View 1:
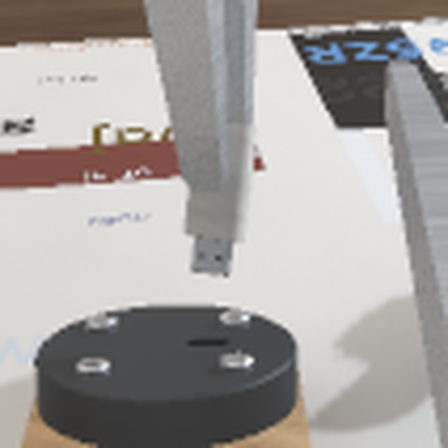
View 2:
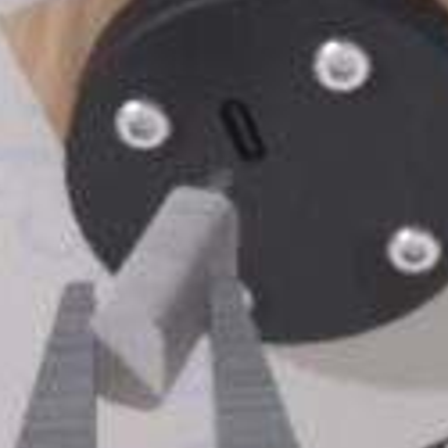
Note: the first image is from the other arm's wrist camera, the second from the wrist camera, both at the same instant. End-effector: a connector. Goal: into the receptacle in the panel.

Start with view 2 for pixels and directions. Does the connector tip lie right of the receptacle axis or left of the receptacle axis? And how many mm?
Left, 1.4 mm
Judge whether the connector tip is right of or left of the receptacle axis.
Left
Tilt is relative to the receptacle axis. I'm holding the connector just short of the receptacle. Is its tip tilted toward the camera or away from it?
Away from the camera.
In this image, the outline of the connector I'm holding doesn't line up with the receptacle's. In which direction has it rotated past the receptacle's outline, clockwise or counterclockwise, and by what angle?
Clockwise, 21°.
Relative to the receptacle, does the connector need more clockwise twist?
No.
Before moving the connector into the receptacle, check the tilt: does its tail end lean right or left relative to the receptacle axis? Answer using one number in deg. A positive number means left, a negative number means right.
16
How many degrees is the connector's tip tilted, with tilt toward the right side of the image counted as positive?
16°
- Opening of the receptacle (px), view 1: (208, 342)
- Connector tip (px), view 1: (209, 273)
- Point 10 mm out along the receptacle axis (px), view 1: (206, 294)
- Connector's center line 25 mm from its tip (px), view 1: (224, 147)
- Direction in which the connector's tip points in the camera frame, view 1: [-0.11, 0.99, -0.07]
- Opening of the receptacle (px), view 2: (242, 132)
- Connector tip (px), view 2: (225, 200)
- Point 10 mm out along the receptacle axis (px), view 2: (239, 182)
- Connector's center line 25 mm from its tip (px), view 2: (144, 333)
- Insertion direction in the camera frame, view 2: [0.05, -0.63, 0.78]
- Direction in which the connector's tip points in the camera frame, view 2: [0.32, -0.56, 0.77]
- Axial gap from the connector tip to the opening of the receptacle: 13.7 mm
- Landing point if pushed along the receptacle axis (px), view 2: (230, 129)
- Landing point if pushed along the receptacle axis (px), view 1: (211, 340)
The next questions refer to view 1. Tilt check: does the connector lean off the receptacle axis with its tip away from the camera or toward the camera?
Toward
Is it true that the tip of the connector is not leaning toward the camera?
No
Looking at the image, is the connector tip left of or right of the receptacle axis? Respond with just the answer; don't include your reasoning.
Right
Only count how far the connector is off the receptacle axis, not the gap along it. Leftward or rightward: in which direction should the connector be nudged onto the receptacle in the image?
Leftward
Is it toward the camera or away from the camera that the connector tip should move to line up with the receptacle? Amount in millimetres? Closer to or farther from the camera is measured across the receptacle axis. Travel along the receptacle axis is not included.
Toward, 1.2 mm
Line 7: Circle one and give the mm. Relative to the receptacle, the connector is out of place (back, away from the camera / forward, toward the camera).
Back, away from the camera, 1.2 mm
